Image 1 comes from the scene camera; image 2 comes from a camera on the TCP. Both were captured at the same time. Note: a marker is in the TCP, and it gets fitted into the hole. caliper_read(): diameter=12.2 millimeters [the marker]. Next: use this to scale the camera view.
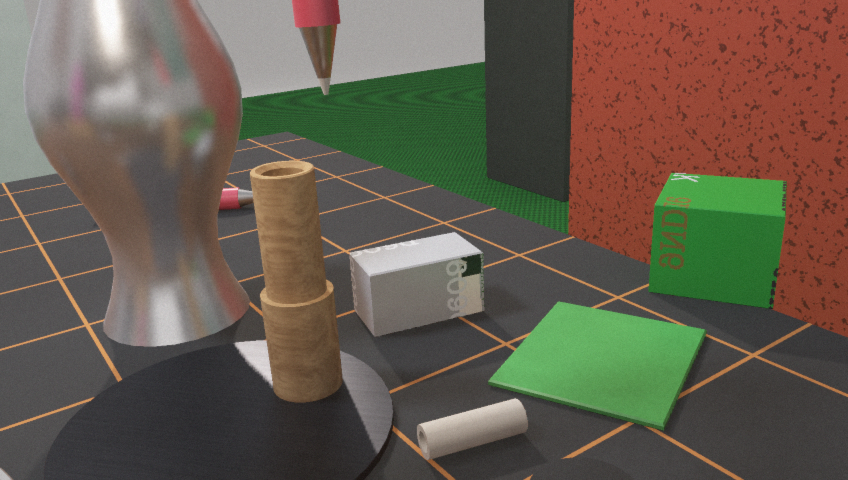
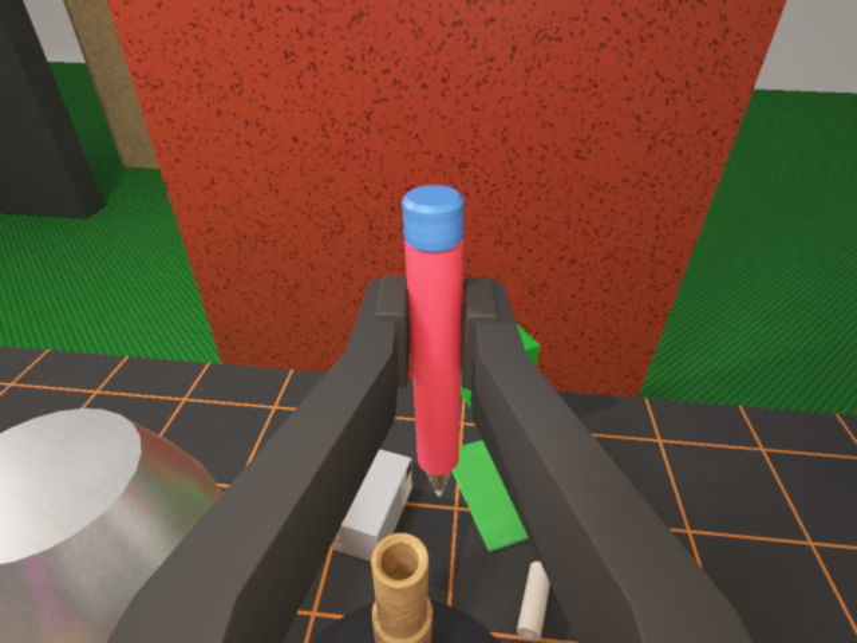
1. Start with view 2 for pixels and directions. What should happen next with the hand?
Tilt the marker's top 2.2 degrees right, pivoting on its bottom. Shift the marker 12.6 mm left and 9.4 mm closer to the camera. Then push it straight in.

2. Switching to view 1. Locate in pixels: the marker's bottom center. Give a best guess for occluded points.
(326, 94)

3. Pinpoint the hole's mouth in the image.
(282, 168)

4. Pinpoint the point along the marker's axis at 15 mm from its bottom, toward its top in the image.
(319, 38)

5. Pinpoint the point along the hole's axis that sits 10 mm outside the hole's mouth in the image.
(277, 134)

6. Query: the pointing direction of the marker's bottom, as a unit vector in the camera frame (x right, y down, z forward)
[0.07, 0.94, 0.34]

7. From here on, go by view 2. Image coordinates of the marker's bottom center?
(439, 494)

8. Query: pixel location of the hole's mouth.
(399, 558)

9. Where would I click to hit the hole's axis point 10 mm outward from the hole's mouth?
(399, 542)

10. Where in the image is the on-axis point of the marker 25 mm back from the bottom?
(438, 443)

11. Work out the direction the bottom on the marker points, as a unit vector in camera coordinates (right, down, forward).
[0.02, 0.79, 0.62]

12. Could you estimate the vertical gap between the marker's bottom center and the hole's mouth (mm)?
21.4

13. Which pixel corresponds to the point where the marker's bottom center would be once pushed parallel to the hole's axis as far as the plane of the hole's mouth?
(437, 531)

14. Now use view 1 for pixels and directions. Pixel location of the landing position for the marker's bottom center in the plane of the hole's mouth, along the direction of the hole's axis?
(333, 169)
